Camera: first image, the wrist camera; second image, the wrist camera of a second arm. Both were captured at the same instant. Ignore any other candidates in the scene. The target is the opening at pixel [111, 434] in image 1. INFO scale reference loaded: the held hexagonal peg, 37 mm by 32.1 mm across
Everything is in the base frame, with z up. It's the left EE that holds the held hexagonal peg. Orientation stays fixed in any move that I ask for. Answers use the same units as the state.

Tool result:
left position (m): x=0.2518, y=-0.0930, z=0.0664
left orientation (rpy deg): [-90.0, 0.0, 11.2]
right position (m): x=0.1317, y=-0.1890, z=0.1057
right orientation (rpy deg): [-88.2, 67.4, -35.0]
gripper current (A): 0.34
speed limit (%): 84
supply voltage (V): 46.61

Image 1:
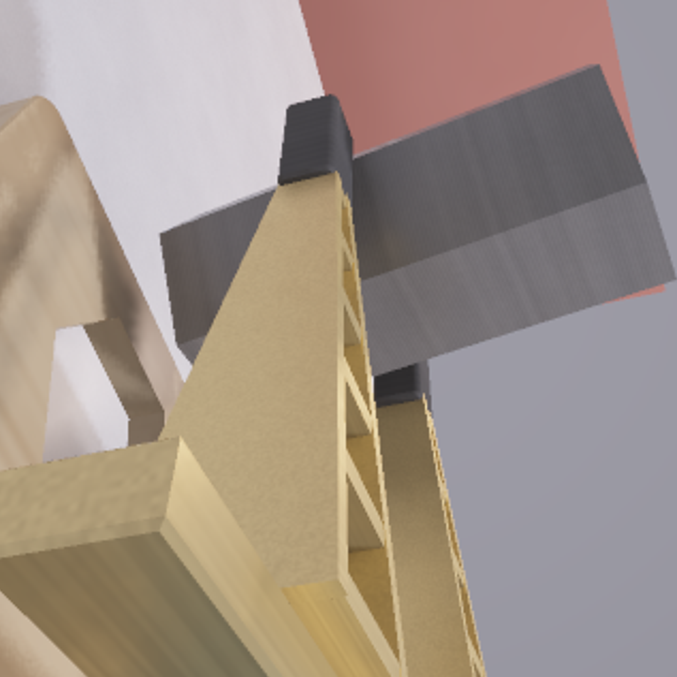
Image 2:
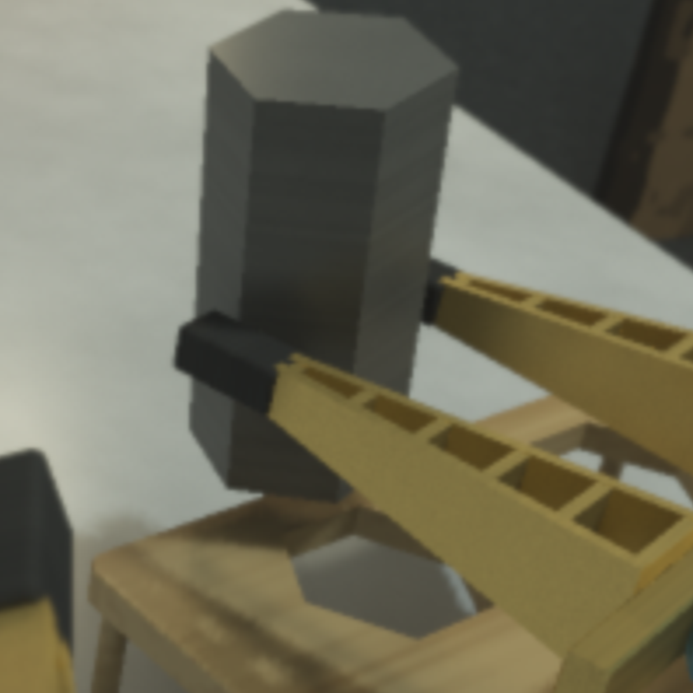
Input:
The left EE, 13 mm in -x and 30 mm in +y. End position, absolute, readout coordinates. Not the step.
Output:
x=0.2388, y=-0.0630, z=0.0664
